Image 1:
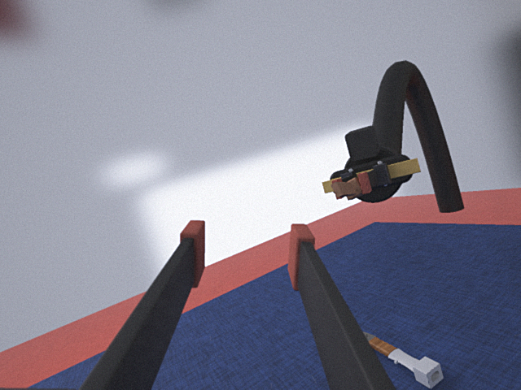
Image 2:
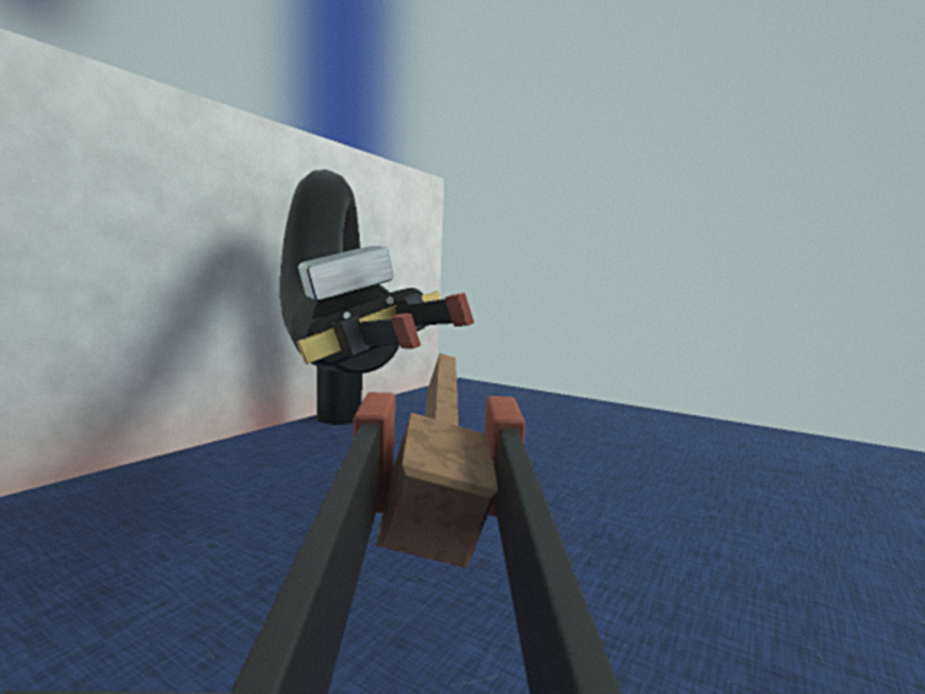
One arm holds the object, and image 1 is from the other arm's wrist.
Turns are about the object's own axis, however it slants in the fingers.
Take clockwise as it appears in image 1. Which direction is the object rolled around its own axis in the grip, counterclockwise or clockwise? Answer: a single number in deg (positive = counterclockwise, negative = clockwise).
15
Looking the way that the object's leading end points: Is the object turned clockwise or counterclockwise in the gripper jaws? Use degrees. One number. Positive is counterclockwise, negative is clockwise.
-15
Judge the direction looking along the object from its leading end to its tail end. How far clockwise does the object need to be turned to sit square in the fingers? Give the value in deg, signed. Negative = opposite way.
15
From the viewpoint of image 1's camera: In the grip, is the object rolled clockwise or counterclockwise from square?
counterclockwise
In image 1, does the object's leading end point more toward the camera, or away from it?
toward
